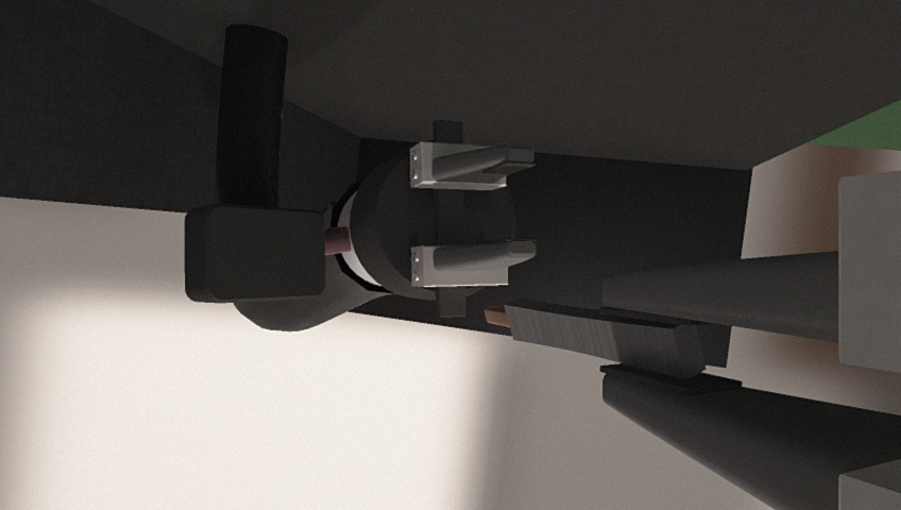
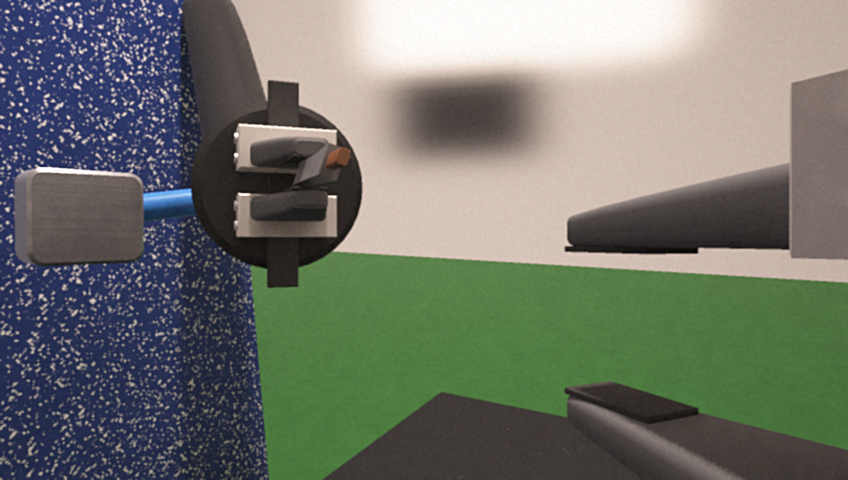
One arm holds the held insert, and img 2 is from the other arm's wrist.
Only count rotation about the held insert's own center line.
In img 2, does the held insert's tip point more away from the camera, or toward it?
toward

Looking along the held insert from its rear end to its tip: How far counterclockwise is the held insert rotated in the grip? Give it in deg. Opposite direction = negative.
18

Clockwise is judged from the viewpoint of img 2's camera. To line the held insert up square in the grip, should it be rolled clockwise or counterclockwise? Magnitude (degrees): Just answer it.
18° counterclockwise
